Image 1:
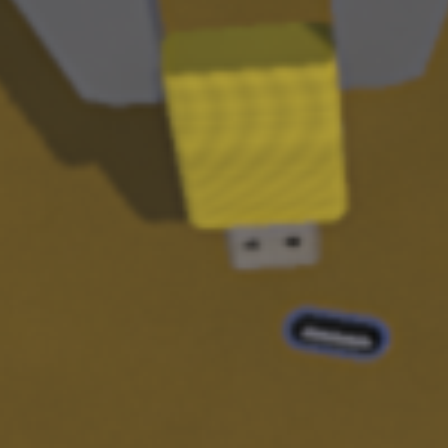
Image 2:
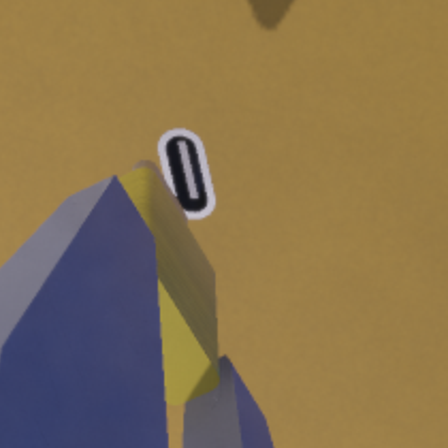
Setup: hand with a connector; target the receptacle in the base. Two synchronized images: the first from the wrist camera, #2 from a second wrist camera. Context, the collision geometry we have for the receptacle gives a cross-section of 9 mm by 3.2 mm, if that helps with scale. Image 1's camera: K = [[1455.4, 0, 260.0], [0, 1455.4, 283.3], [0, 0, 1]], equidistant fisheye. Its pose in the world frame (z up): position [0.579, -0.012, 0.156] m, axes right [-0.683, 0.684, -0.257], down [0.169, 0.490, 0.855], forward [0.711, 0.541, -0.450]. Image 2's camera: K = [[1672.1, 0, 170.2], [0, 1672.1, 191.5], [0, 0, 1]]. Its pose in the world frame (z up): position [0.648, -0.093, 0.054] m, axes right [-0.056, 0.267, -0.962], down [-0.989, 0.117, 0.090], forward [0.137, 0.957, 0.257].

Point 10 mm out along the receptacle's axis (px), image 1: (325, 281)
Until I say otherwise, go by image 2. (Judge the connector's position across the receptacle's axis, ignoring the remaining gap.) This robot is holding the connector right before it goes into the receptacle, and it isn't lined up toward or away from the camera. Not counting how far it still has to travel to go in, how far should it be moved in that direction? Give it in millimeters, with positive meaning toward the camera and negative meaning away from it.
-4.2 mm
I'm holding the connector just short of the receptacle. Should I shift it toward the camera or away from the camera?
I should shift it away from the camera.
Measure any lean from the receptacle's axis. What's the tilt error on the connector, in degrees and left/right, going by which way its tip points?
9° left
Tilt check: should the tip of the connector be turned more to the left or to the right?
right
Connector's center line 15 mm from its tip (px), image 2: (159, 276)
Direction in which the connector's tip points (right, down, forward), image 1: [0.09, 0.64, 0.76]
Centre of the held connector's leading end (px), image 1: (275, 257)
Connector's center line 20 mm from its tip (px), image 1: (253, 92)
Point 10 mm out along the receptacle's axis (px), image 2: (169, 224)
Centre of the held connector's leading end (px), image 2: (160, 194)
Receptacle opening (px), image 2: (186, 174)
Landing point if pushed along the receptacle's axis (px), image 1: (291, 321)
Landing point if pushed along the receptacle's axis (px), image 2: (182, 134)
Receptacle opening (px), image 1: (336, 333)
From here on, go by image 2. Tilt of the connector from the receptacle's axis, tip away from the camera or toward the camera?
Away
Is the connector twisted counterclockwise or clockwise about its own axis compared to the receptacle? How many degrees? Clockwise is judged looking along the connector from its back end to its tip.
Counterclockwise, 16 degrees
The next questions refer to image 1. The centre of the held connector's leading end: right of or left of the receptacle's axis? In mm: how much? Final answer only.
Left, 3.9 mm
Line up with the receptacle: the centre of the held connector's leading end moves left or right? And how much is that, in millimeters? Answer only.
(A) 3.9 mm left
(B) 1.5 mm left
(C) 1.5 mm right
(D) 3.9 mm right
D
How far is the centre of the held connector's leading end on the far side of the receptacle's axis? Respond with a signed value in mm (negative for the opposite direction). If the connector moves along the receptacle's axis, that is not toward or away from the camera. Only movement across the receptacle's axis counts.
2.4
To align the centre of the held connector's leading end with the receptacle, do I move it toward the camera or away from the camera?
Toward
